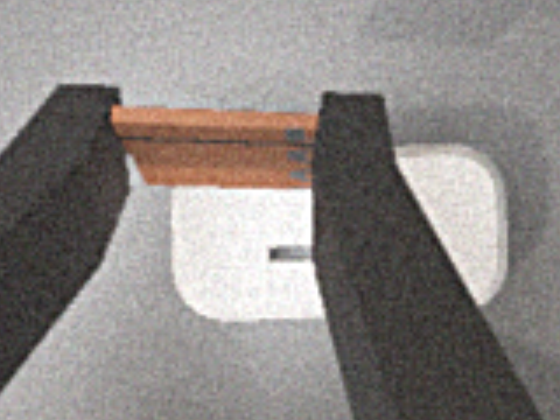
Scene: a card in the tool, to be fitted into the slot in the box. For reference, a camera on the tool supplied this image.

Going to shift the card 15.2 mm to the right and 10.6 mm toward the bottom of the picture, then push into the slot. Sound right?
Not yet. Swing the card's rear end 3° to the left and 12° toward the bottom of the picture, pivoting on its leading end. Twist it 3° anticlockwise, as seen from its rear end. Then make that move, and guide it straight in.
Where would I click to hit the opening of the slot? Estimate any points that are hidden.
[343, 251]
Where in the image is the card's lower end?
[232, 181]
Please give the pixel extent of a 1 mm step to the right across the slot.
6.1
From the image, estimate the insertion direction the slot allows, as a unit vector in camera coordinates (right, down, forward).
[-0.04, 0.04, 1.00]
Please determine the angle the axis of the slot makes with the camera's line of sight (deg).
2
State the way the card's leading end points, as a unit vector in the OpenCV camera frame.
[-0.09, 0.24, 0.97]
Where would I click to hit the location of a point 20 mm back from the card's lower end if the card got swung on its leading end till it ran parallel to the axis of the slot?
[215, 177]
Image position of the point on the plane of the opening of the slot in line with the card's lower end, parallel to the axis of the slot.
[250, 186]
